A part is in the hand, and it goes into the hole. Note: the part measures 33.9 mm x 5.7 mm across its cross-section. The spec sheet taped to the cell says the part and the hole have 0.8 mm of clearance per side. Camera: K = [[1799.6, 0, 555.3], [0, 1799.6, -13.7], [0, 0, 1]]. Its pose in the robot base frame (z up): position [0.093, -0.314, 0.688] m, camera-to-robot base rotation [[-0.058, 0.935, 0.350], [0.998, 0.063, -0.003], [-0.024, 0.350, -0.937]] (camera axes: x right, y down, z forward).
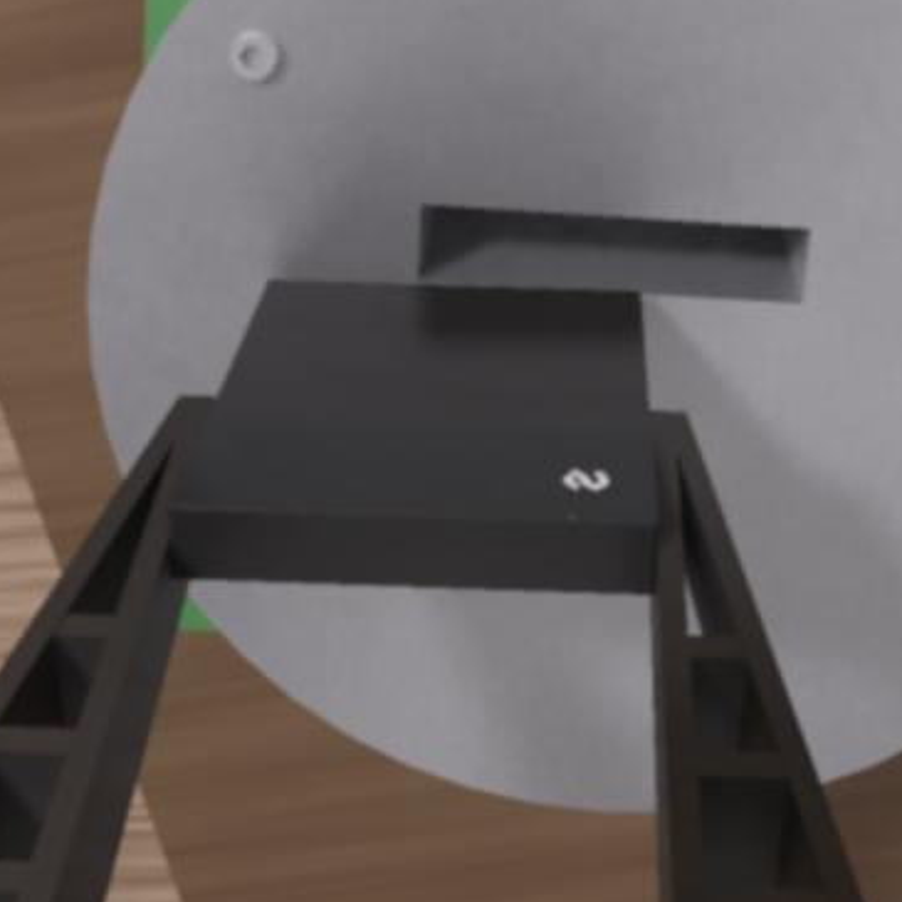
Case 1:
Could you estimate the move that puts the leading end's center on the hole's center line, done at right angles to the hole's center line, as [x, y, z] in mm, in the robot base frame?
[-5.9, 14.1, -0.8]

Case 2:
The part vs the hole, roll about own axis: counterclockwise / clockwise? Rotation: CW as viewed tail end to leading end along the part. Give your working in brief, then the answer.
Across its leading end, its midline runs from (269, 307) to (639, 319)
Matched to the hole, that would run from (269, 302) to (639, 325)
So it's rolled about 2° counterclockwise
=> counterclockwise

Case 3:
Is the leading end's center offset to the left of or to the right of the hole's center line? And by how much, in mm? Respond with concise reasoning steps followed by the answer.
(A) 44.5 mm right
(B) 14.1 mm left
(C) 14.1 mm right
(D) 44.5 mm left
Leading end at (454, 313), hole at (612, 254)
Gap along the axis ≈ 1.9 mm
Pushed straight in, it lands at (455, 305)
Its miss has a component of 152.9 px left
Scale that way ≈ 10.86 px/mm
Offset = 152.9 / 10.86 = 14.1 mm
=> B

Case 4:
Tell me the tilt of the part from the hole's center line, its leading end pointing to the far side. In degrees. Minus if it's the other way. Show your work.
If it were straight, the part would be seen about 24° from end-on
It's seen about 24° from end-on
Its tail end leans 24 - 24 = 0°
=> 0

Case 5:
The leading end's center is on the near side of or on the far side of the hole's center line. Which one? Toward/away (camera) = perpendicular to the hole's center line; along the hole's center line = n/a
far side

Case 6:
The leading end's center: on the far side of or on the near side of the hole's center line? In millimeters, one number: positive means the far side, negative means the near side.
6.1

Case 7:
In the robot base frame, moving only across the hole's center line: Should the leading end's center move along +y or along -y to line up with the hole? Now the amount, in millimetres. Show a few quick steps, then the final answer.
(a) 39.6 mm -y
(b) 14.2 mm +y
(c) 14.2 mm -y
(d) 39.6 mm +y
Move right ≈ 14.1 mm, along [0.01, 1.00, 0.00]
Move to the far side ≈ -6.1 mm, along [0.99, -0.01, 0.13]
y: 14.1 × 1.0 + -6.1 × -0.01 = 14.2 mm
=> b

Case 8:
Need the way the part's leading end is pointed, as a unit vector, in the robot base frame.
[0.13, 0.00, -0.99]

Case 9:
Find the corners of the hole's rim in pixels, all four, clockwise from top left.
(421, 204), (810, 228), (803, 304), (417, 279)

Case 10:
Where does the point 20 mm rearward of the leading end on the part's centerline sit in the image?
(436, 414)

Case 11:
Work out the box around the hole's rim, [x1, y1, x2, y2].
[417, 204, 810, 304]

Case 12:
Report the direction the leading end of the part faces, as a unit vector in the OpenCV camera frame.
[0.02, -0.23, 0.97]
